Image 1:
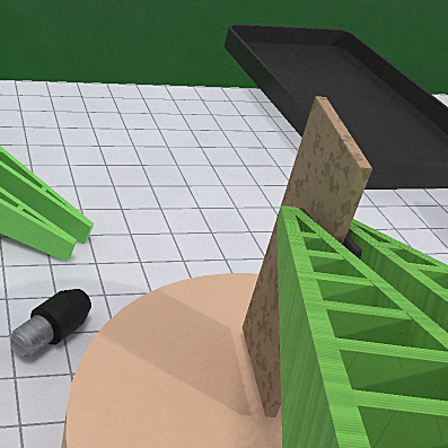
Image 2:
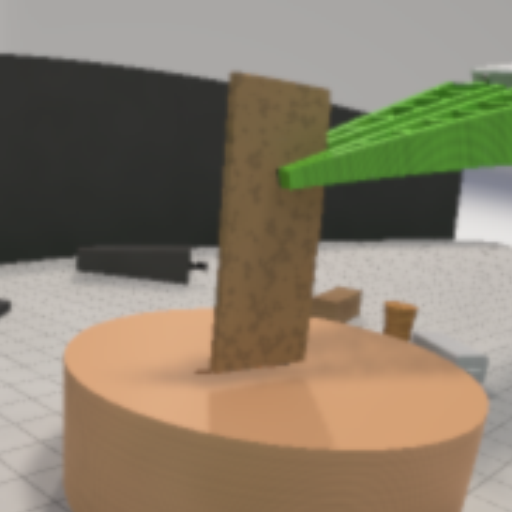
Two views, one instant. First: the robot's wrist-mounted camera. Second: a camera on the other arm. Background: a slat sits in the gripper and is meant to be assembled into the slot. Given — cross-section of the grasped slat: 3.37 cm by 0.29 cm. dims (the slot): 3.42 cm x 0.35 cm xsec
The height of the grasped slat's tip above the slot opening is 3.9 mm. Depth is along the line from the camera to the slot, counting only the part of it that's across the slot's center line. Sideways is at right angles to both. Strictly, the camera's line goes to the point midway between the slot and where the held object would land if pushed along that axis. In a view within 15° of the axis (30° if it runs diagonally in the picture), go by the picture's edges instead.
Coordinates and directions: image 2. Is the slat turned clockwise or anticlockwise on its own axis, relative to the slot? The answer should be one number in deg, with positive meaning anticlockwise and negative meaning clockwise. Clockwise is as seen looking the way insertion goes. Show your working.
Across its lower end, its midline runs from (212, 373) to (301, 360)
Matched to the slot, that would run from (209, 371) to (304, 361)
So it's rolled about 4° anticlockwise
=> +4
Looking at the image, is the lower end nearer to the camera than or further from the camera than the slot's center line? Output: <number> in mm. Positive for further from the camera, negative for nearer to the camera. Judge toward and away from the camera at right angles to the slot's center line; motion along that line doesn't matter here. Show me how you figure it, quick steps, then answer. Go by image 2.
Image 2: lower end at (259, 366), slot at (243, 367)
Image 1: lower end at (257, 369), slot at (289, 388)
Let g be the gap along the axis, d the offset away from image 2's camera, and s the offset to the right in image 2
s ≈ 4.6 mm
In image 2 it looks 0.9 mm out along the axis: 0.95 g + 0.3 d = 0.9
In image 1 it looks -10.0 mm across the axis (right is positive): 0.98 d - 0.2 s = -10.0
Solving: g = 3.9 mm, d = -9.3 mm
=> -9.3
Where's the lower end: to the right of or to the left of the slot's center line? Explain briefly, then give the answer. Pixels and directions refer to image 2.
Lower end at (259, 366), slot at (243, 367)
Gap along the axis ≈ 3.9 mm
Pushed straight in, it lands at (257, 378)
Its miss has a component of 15.3 px to the right
Scale that way ≈ 3.36 px/mm
Offset = 15.3 / 3.36 = 4.6 mm
=> right
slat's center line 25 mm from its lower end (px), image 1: (279, 307)
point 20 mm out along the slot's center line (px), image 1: (308, 339)
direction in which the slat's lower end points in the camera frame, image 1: [-0.13, 0.84, 0.53]
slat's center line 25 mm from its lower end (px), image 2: (267, 281)
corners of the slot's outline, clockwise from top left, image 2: (192, 371), (284, 361), (291, 364), (198, 374)
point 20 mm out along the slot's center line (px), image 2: (249, 303)
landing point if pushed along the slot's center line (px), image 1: (254, 379)
